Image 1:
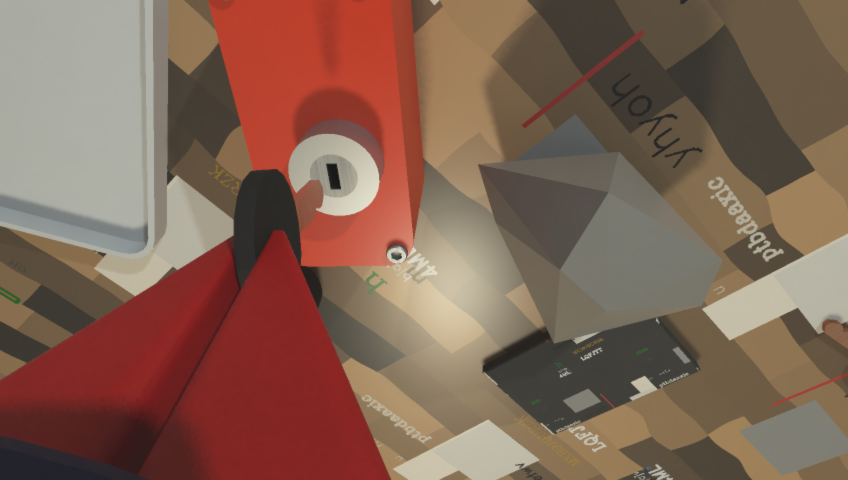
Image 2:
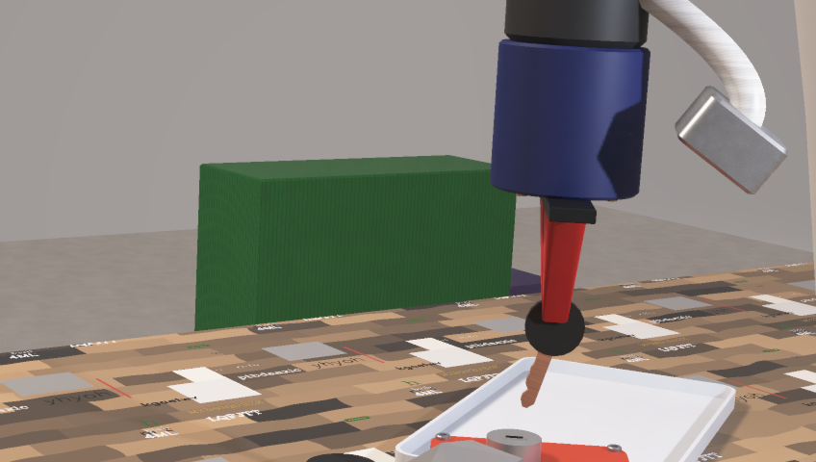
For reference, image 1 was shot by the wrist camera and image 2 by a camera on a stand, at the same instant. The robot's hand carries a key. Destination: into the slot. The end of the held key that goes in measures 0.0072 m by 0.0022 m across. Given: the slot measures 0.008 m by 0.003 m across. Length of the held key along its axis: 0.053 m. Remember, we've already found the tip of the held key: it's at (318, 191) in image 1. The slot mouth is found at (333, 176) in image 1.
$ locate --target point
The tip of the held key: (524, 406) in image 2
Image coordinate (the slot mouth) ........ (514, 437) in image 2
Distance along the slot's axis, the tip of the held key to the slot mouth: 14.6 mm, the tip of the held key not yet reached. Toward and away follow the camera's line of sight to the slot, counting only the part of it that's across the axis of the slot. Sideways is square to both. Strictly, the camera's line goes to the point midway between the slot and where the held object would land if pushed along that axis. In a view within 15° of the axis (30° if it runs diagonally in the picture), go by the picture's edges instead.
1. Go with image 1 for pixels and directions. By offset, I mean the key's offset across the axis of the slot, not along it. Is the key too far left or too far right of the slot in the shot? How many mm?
Left, 2 mm

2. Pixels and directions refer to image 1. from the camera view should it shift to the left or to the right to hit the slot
to the right

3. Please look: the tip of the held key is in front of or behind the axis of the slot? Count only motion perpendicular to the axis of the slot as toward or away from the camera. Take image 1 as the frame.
In front

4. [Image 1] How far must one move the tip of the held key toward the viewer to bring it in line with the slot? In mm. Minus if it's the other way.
-3

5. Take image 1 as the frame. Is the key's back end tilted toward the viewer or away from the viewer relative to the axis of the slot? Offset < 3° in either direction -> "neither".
Toward

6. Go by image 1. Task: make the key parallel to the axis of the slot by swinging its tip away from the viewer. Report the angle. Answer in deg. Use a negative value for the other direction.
-15
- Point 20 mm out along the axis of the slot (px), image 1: (316, 215)
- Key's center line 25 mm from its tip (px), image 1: (292, 220)
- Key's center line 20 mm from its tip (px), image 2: (539, 366)
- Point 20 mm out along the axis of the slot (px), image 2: (517, 394)
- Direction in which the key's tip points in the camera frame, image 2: [-0.32, 0.92, 0.23]
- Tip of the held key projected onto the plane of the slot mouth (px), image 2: (522, 437)
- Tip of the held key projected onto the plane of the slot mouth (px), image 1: (331, 164)

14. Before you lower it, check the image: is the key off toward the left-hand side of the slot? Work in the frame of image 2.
No

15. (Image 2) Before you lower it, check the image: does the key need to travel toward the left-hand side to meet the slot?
Yes
